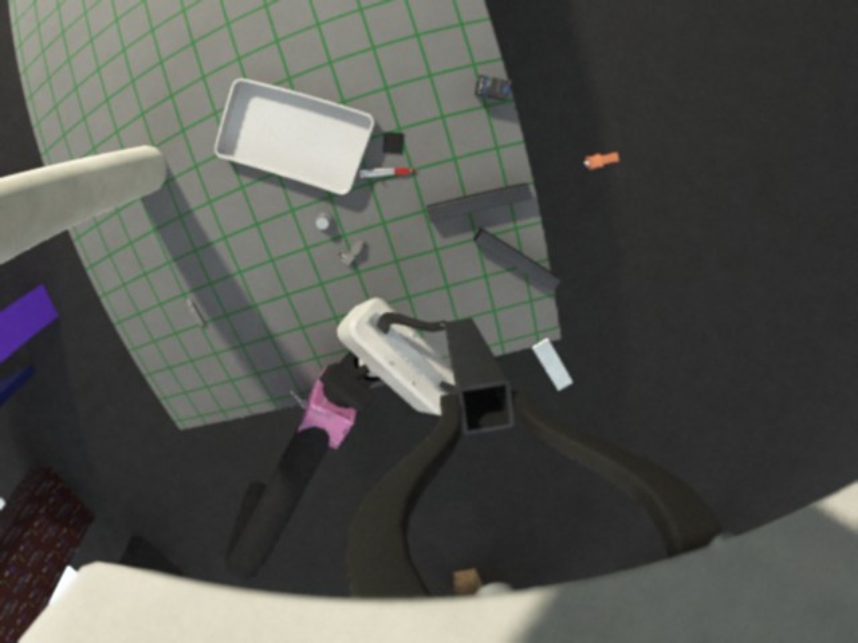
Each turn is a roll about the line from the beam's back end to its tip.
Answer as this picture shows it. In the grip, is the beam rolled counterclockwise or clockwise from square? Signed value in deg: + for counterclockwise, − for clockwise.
7
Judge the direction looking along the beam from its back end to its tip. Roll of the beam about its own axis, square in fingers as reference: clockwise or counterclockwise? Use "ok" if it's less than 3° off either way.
Counterclockwise
